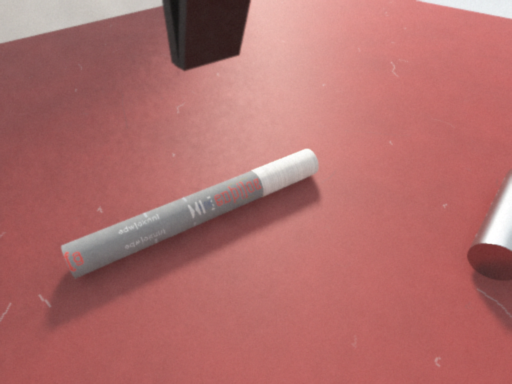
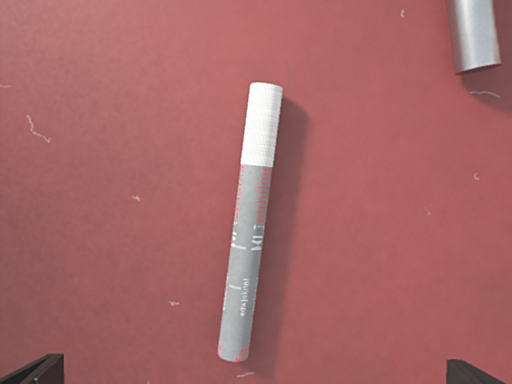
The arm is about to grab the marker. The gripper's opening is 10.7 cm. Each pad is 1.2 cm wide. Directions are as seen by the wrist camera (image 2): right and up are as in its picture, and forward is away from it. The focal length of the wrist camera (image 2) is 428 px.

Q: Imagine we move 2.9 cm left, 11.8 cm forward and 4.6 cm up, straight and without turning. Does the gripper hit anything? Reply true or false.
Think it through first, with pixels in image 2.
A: Path of the gripper's tip: [254, 377] to [203, 203]
Height above the table: 11.1 cm to -1.0 cm
After 12.1 cm, a finger hits the table at [305, 199].
Answer: true

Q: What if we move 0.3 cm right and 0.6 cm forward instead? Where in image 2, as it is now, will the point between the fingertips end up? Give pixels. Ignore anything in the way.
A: [264, 368]

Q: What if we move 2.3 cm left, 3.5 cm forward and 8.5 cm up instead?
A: [190, 100]
